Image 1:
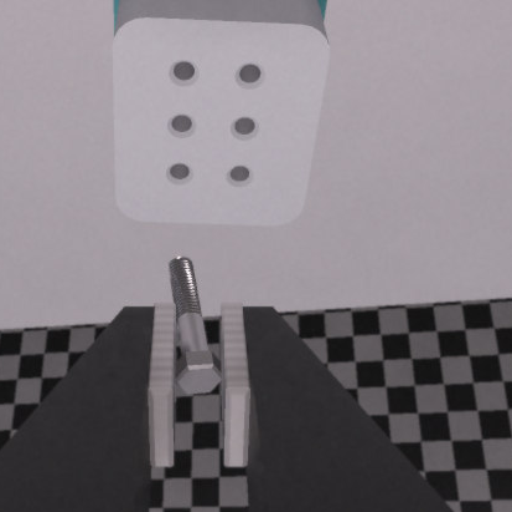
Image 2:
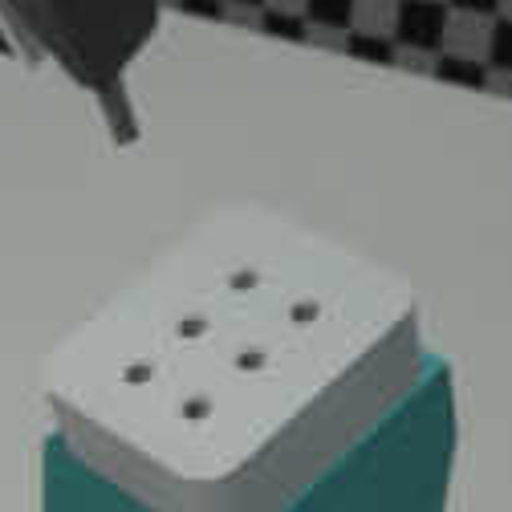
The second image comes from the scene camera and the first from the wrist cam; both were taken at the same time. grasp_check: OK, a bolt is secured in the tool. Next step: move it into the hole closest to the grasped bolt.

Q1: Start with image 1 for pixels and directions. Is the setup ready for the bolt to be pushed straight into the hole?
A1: No. Swing the bolt's tail end 7° left, pivoting on its tip. Shift the bolt 1 mm toward the camera. Then guide it straight in.
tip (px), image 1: (180, 264)
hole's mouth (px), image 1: (184, 73)
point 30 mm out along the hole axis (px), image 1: (181, 192)
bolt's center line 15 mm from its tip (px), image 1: (196, 363)
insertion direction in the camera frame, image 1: [0.00, -0.66, 0.75]
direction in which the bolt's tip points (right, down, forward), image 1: [-0.13, -0.68, 0.72]
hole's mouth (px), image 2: (195, 405)
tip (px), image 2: (126, 137)
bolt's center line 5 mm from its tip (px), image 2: (113, 99)
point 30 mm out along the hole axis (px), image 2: (145, 229)
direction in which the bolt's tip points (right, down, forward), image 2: [0.36, 0.68, 0.64]
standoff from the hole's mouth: 43 mm
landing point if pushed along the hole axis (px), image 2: (199, 401)
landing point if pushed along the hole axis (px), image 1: (183, 78)
